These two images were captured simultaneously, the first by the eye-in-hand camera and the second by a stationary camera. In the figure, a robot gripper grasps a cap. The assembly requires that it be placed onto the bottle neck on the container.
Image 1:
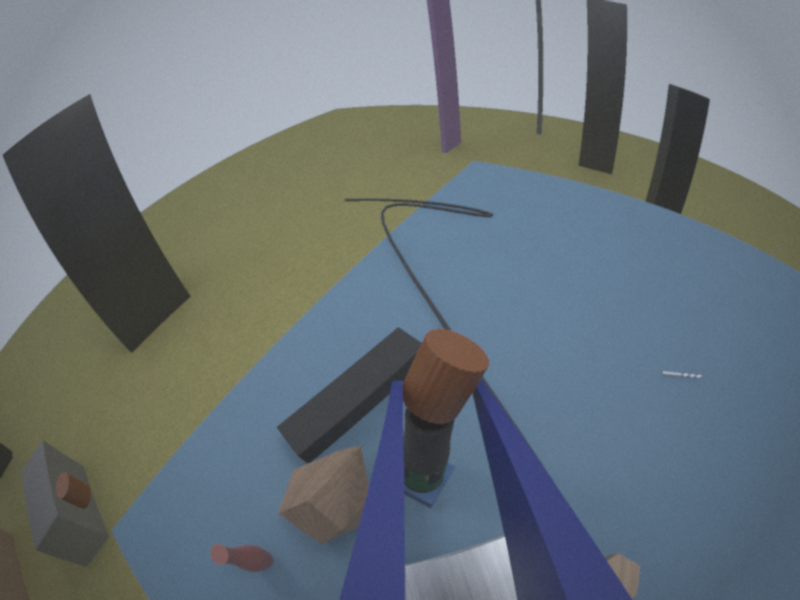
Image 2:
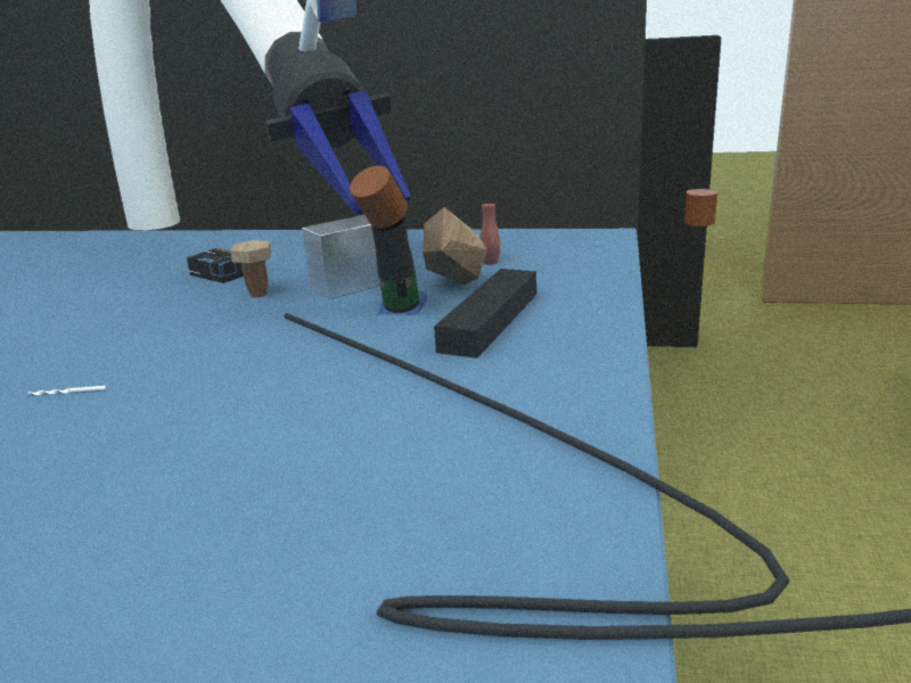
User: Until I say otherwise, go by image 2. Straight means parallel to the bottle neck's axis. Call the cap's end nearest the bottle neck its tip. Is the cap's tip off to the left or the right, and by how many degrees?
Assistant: The right, 17°

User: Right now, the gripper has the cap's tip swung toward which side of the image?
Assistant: Right

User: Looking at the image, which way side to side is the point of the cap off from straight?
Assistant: Right

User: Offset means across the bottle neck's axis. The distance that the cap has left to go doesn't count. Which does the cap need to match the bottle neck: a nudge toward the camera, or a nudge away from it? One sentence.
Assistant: It needs a nudge away from the camera.

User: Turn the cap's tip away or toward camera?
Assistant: toward

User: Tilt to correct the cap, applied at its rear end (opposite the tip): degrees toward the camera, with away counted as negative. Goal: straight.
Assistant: -13°

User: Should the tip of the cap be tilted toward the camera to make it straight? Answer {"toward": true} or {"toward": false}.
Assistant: {"toward": true}

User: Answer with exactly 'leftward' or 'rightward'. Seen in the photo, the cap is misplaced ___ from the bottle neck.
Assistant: rightward

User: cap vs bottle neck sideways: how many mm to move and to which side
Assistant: 0.9 mm, left

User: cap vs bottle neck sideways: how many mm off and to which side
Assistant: 0.9 mm, right
